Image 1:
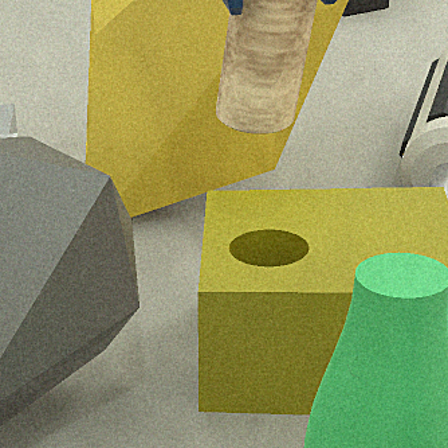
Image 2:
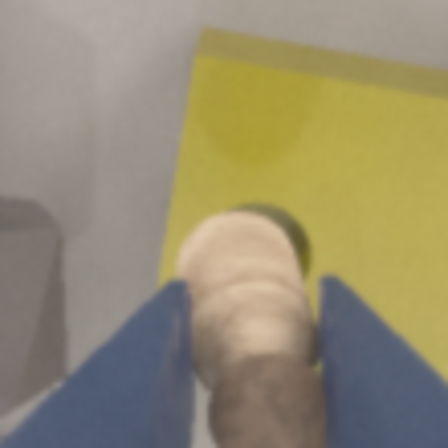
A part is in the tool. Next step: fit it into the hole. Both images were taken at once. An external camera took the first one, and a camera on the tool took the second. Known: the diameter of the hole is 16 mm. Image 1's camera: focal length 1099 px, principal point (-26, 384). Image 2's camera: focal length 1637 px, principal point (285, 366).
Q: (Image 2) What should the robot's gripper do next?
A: Swing the part's rear end 6° left and 7° up in the image, pivoting on its leading end. Shift the part 3 mm right and 6 mm down in the image. Then slide it straight in.
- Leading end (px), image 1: (254, 116)
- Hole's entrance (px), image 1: (268, 247)
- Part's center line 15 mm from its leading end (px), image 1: (266, 43)
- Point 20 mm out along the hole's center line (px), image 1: (272, 156)
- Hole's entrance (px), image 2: (256, 256)
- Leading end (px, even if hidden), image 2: (235, 266)
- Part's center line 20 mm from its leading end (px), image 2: (251, 331)
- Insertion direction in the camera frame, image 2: [-0.01, -0.33, 0.94]
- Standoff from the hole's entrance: 26 mm
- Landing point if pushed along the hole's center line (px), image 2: (238, 216)
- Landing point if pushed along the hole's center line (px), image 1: (250, 235)
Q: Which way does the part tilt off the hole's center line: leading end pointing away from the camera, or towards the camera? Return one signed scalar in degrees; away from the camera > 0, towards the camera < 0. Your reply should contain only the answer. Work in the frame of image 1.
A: 5
